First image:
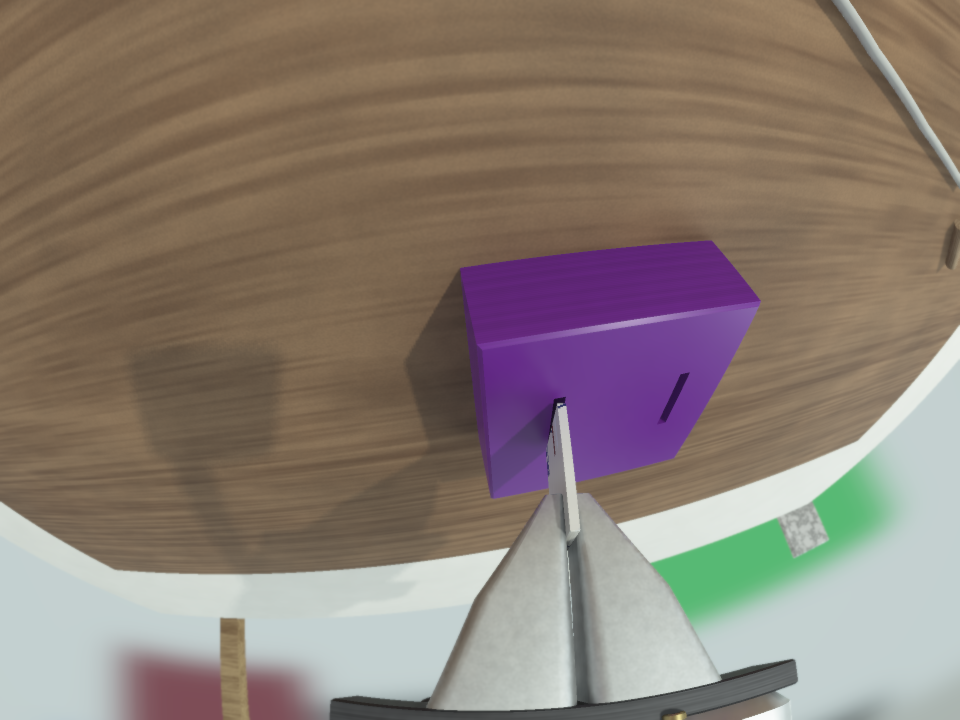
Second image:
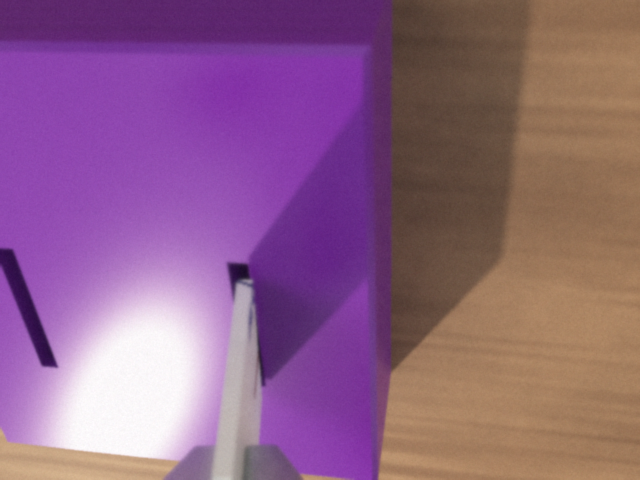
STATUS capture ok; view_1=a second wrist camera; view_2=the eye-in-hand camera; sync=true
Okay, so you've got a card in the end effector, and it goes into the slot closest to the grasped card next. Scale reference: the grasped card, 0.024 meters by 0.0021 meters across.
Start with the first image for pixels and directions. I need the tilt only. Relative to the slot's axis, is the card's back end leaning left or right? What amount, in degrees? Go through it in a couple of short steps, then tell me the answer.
Leading end at [555, 428]
10 mm back along its center line: [558, 462]
If it were straight, that would be at [565, 461]
The difference has a component of 6.7 px left
At about 4.0 px/mm, that's 6.7 / 4.0 = 1.7 mm
Its back end leans asin(1.7 / 10) = 10° that way, so its leading end points right
Answer: 10° left
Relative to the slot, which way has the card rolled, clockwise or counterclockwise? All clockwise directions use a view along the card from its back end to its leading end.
Clockwise
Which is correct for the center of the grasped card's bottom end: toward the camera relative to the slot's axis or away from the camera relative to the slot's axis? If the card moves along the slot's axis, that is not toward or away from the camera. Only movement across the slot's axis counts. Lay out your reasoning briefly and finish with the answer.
The first image: leading end at [555, 428], slot at [555, 424]
The second image: leading end at [250, 341], slot at [247, 328]
Let g be the gap along the axis, d the offset away from the first image's camera, and s the offset to the right in the first image
s ≈ -0.5 mm
In the first image it looks 0.9 mm out along the axis: 0.87 g + 0.49 d = 0.9
In the second image it looks 1.7 mm out along the axis: 0.73 g - 0.57 d + 0.38 s = 1.7
Solving: g = 1.7 mm, d = -1.2 mm
Answer: Toward
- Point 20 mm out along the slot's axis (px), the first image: [576, 492]
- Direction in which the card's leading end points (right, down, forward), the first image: [0.00, -0.77, 0.64]
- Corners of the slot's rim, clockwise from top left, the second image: [226, 262], [248, 263], [266, 386], [247, 385]
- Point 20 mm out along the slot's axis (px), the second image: [209, 437]
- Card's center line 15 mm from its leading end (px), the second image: [242, 423]
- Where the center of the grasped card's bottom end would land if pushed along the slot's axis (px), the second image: [253, 333]
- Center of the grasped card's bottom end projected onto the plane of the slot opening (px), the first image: [553, 423]
